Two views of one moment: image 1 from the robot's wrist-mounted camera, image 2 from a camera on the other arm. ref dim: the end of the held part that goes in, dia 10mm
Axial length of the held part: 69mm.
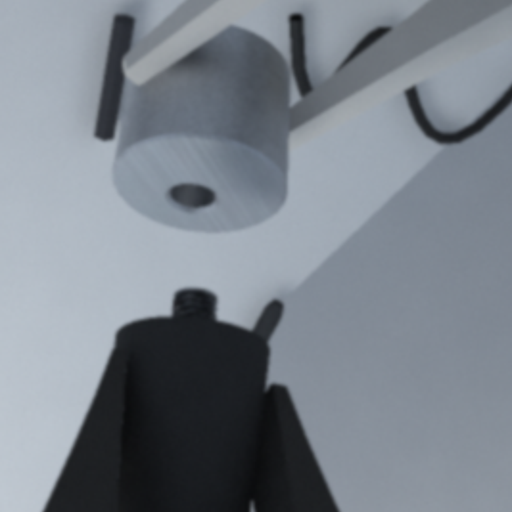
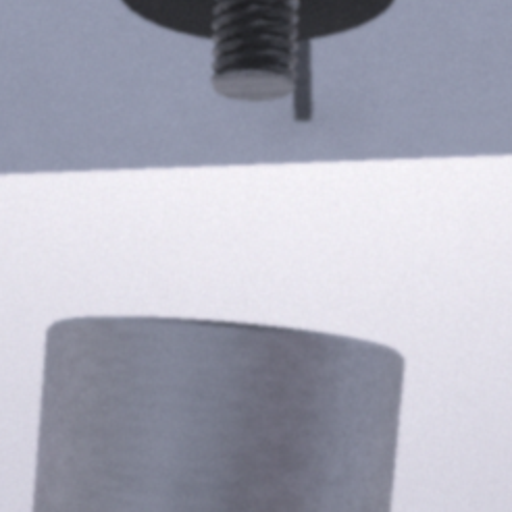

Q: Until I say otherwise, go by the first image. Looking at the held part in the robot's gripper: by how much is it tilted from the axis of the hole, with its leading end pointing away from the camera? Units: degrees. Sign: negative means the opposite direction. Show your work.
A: If it were straight, the held part would be seen about 65° from end-on
It's seen about 67° from end-on
Its back end leans 67 - 65 = 2° farther from the camera, so its leading end points closer to the camera
Final answer: -2
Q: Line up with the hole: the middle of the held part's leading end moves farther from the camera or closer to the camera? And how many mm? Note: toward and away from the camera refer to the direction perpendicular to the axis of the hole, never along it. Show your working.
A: The first image: leading end at (195, 295), hole at (192, 198)
The second image: leading end at (253, 89), hole at (202, 342)
Let g be the gap along the axis, d the offset away from the first image's camera, and s the offset to the right in the first image
s ≈ 3.3 mm
In the first image it looks 20.4 mm out along the axis: 0.85 g + 0.53 d - 0.01 s = 20.4
In the second image it looks 3.4 mm across the axis (right is positive): -0.76 d - 0.65 s = 3.4
Solving: g = 28.6 mm, d = -7.3 mm
Final answer: farther, 7.3 mm
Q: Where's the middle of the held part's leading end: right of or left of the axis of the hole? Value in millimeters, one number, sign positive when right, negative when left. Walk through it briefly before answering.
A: Leading end at (195, 295), hole at (192, 198)
Gap along the axis ≈ 28.7 mm
Pushed straight in, it lands at (207, 184)
Its miss has a component of 13.6 px right
Scale that way ≈ 4.14 px/mm
Offset = 13.6 / 4.14 = 3.3 mm
Final answer: 3.3
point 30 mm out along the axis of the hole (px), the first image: (178, 313)
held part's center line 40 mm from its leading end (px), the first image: (180, 503)
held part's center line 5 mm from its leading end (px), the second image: (254, 44)
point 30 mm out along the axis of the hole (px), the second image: (223, 94)
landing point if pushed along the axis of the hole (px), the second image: (231, 339)
